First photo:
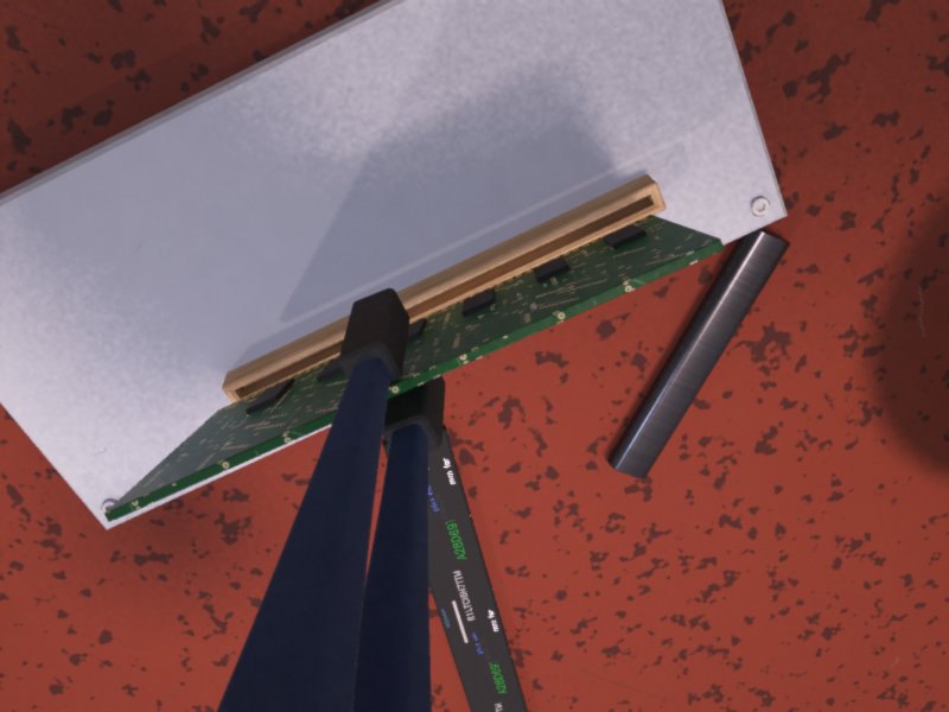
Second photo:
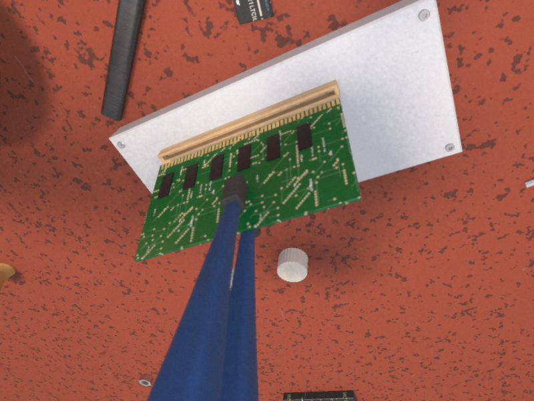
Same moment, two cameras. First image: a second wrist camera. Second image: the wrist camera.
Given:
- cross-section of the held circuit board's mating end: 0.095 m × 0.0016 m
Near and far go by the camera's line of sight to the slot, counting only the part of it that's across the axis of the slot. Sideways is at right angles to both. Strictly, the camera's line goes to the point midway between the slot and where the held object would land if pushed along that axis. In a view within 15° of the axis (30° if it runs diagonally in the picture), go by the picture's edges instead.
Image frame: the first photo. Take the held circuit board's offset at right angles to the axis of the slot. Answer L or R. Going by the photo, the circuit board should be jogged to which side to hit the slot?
R
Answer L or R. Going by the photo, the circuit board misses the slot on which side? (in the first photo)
L
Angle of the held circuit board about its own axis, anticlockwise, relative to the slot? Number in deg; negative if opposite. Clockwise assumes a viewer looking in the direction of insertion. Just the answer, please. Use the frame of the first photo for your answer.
-1
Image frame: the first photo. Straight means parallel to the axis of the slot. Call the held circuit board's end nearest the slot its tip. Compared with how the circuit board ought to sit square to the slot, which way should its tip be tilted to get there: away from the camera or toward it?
Toward it
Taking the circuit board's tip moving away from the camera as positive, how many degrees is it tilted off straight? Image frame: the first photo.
14°
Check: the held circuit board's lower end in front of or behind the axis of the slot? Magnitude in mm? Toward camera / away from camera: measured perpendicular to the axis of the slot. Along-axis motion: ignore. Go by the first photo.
0 mm
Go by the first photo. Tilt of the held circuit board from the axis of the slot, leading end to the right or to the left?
Right
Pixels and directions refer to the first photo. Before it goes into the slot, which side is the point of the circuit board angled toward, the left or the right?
It's angled toward the right.
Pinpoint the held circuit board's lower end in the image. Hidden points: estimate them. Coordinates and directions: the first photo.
(430, 318)
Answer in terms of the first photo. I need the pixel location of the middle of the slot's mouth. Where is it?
(440, 300)
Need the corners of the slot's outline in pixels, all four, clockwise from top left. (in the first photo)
(240, 388), (643, 198), (647, 209), (246, 397)
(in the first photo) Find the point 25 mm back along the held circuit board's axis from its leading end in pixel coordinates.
(420, 343)
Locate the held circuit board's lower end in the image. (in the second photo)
(242, 135)
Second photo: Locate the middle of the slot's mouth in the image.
(240, 129)
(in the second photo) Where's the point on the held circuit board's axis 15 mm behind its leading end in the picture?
(240, 157)
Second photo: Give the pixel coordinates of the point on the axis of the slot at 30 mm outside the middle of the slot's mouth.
(227, 160)
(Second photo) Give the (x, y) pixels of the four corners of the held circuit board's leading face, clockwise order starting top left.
(164, 163), (334, 99), (335, 102), (166, 165)
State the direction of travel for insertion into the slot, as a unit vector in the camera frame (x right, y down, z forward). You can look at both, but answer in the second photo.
[0.11, -0.60, 0.80]
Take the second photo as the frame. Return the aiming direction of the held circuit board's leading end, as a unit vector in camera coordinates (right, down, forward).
[-0.01, -0.77, 0.64]
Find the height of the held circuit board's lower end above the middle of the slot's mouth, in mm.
8
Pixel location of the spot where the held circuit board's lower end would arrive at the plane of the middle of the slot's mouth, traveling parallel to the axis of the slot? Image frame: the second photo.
(245, 128)
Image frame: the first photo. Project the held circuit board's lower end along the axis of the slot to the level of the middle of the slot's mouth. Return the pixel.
(428, 303)
